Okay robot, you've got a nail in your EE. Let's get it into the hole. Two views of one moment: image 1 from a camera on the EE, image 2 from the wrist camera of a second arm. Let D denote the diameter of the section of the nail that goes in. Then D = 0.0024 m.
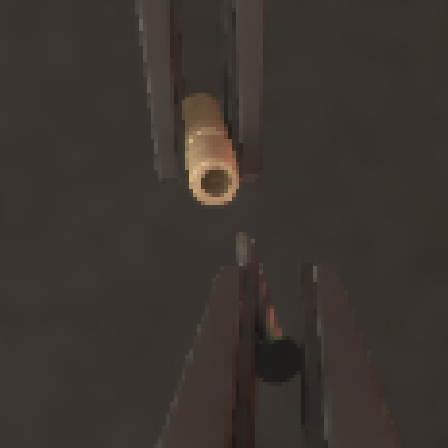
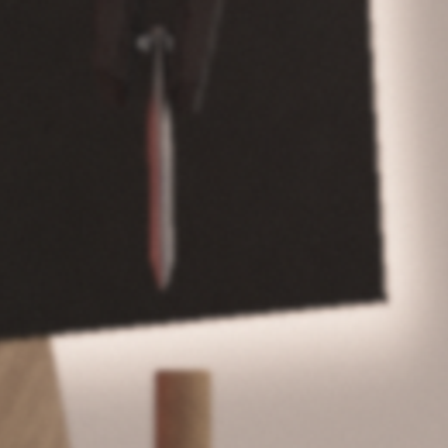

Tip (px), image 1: (240, 232)
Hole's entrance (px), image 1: (215, 182)
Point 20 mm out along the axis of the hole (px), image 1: (228, 239)
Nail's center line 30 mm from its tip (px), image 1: (274, 350)
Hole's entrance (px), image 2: (182, 369)
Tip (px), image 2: (162, 289)
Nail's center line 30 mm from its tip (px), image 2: (158, 54)
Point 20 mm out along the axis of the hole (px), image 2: (182, 204)
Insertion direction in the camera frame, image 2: [0.00, 1.00, -0.03]
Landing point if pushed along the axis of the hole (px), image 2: (162, 369)
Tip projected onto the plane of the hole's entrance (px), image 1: (233, 204)
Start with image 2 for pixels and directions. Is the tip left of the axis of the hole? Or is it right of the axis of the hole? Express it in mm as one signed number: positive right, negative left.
-2
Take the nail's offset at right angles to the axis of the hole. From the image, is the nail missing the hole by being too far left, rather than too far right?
Yes
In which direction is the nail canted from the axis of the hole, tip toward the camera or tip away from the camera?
Toward
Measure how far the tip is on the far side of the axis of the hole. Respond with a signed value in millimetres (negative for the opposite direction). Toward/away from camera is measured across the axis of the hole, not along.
3
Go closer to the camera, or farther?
Closer.
